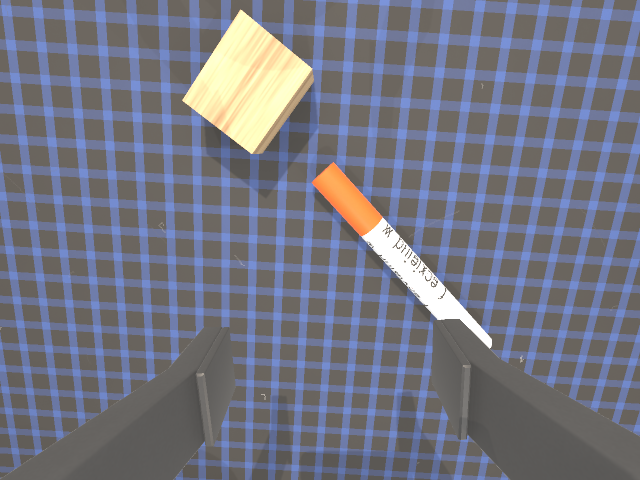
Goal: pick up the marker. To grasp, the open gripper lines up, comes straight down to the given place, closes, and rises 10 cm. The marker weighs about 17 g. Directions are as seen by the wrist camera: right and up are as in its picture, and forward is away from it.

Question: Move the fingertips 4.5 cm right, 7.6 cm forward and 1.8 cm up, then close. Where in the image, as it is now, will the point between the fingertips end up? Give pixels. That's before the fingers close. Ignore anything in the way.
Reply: [412, 274]

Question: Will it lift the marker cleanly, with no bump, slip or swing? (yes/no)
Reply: no

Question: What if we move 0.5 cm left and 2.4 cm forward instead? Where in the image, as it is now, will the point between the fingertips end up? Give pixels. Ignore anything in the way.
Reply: [316, 334]

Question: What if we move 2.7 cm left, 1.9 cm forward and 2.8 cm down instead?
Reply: [256, 414]

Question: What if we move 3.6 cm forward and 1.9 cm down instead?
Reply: [329, 372]

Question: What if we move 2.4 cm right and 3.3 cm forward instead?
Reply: [387, 329]

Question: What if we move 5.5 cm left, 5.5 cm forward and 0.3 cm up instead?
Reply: [210, 311]

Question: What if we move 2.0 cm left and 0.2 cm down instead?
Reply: [268, 359]

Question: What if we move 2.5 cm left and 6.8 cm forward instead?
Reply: [277, 312]
